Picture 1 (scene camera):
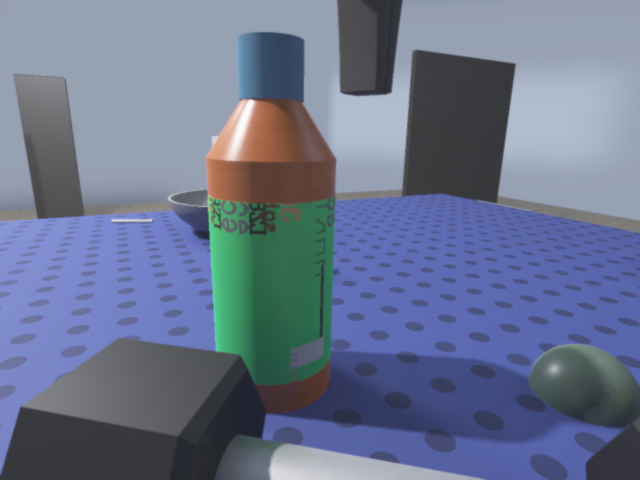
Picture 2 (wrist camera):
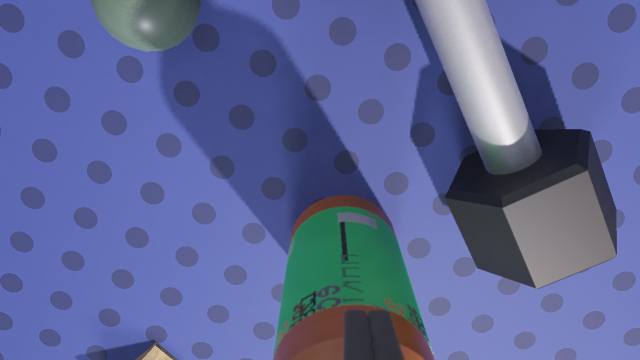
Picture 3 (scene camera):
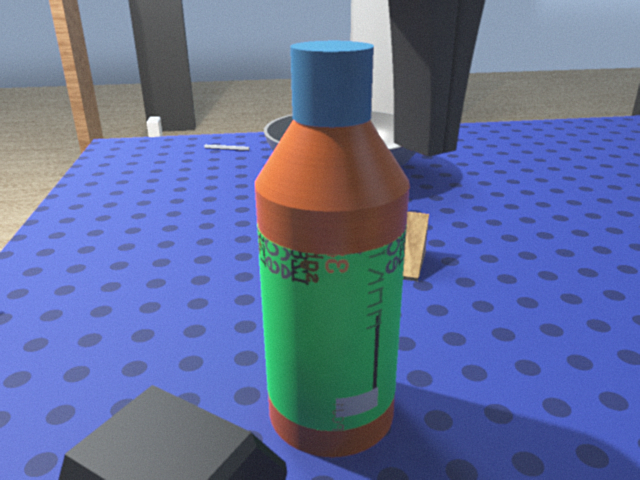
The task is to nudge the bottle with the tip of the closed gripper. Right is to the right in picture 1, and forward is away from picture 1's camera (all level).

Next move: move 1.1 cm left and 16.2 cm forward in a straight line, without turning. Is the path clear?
Yes.
